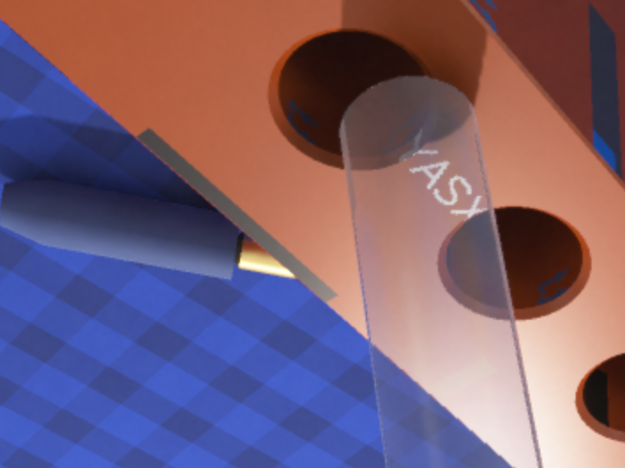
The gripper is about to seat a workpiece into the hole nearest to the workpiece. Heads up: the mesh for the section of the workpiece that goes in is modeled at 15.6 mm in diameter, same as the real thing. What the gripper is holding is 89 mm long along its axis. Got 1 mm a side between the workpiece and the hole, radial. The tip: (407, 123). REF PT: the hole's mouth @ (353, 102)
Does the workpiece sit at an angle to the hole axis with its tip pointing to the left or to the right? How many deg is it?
left, 9.9°
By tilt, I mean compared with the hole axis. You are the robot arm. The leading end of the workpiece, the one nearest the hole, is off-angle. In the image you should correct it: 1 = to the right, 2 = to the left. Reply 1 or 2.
1
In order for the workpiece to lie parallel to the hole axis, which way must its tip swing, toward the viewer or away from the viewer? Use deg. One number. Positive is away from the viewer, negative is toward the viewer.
+5.5
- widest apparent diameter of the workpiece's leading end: 123 px
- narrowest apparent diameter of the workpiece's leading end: 90 px
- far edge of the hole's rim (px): (350, 163)
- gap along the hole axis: 2.4 mm
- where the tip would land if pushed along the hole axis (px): (408, 109)
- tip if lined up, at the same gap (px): (352, 116)
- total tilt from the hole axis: 11.3°
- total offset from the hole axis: 6.2 mm
